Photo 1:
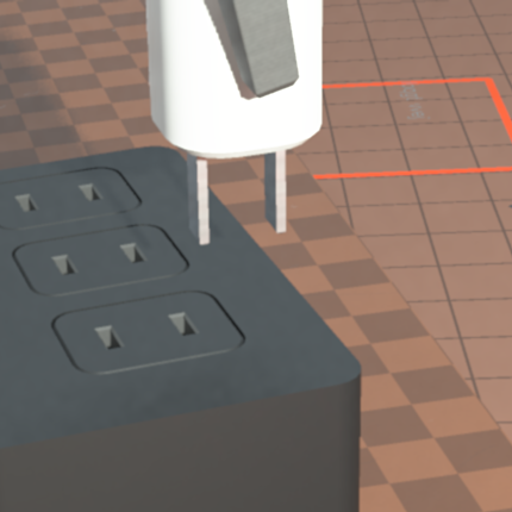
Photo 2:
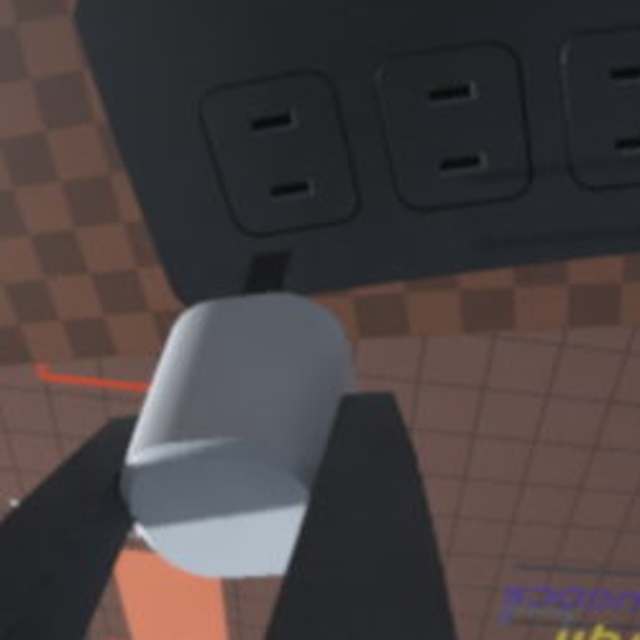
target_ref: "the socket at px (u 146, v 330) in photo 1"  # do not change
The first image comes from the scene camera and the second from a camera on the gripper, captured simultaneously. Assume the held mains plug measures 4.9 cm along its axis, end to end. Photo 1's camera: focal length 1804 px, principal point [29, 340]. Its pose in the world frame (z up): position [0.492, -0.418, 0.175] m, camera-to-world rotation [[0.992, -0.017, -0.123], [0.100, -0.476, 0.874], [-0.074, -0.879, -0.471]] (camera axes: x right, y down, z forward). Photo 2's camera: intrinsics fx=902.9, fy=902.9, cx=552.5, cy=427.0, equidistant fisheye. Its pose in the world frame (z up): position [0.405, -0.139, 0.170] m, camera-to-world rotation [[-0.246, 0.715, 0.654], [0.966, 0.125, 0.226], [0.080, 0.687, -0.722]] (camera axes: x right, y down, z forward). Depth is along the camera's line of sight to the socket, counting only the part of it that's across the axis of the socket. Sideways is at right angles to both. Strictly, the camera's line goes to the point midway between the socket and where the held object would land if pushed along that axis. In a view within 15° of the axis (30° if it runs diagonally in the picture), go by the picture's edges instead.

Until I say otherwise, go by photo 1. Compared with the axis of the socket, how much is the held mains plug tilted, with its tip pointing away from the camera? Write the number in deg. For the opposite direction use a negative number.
0
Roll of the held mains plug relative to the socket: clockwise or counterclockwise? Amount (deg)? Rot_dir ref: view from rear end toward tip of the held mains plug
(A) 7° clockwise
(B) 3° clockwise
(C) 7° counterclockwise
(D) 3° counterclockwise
B
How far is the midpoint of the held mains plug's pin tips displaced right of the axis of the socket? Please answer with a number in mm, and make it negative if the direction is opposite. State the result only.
15
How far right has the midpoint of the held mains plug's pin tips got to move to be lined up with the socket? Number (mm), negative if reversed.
-15
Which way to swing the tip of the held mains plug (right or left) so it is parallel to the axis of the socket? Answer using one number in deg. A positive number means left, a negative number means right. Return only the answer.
0
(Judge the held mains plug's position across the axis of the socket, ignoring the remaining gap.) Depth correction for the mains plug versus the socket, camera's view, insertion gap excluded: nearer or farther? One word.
nearer
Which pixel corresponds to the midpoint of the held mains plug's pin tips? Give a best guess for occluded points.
[237, 232]
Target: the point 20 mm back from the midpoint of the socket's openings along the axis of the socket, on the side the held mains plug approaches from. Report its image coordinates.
[141, 219]
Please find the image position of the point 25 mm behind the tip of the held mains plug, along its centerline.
[234, 85]
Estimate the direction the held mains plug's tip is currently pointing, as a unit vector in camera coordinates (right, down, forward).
[0.07, 0.88, 0.47]
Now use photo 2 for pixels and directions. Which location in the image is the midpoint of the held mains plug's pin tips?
[283, 287]
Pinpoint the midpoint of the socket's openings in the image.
[280, 157]
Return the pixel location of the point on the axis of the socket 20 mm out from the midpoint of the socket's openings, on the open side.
[258, 218]
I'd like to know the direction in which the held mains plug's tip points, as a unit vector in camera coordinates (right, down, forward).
[-0.08, -0.69, 0.72]
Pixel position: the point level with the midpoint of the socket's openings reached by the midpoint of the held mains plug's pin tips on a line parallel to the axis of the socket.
[297, 237]
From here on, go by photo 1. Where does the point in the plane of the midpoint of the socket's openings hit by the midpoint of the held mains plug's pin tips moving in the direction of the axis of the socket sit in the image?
[239, 317]
